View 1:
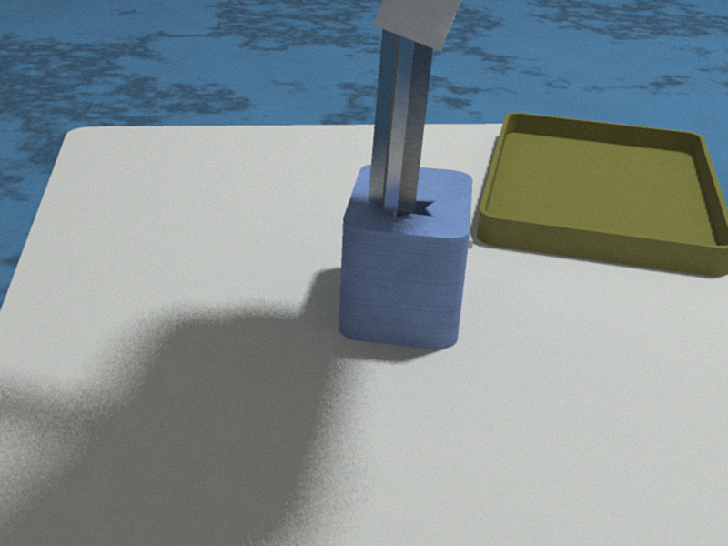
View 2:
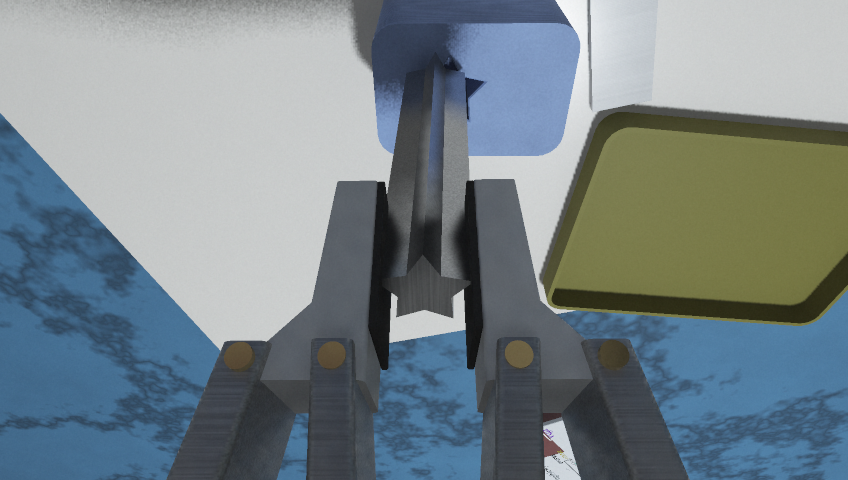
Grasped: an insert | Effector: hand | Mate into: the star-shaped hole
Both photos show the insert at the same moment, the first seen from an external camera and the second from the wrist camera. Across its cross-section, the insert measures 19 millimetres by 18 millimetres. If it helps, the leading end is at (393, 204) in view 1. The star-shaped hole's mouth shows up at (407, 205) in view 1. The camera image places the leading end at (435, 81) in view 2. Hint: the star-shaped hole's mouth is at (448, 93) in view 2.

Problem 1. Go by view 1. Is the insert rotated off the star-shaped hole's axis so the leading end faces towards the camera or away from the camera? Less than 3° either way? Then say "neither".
neither
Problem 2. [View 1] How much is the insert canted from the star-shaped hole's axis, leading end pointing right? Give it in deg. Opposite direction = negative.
-2
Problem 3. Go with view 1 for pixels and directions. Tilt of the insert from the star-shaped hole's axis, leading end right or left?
left
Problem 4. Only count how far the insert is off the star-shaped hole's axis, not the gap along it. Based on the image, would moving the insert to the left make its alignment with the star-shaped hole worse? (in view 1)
Yes
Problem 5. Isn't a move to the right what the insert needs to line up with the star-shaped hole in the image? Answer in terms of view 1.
Yes
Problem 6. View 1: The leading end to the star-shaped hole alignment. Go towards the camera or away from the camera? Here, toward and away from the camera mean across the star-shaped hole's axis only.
away
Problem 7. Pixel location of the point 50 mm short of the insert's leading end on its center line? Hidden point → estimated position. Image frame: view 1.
(406, 76)
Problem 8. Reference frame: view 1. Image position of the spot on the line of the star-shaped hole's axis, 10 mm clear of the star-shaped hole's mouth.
(409, 181)
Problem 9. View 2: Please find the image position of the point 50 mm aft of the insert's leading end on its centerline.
(430, 168)
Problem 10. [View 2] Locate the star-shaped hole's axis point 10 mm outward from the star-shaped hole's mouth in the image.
(449, 106)
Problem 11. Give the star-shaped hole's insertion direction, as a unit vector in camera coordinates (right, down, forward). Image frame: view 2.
[0.02, -0.66, 0.75]
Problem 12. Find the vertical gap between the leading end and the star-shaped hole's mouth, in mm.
2 mm
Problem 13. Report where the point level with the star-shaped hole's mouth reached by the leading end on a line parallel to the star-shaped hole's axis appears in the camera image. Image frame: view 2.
(435, 79)
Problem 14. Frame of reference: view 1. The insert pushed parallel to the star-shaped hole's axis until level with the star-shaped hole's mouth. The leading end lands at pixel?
(393, 209)
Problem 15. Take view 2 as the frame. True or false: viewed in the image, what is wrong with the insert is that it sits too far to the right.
False
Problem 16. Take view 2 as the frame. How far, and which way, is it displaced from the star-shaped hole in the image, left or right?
4 mm left
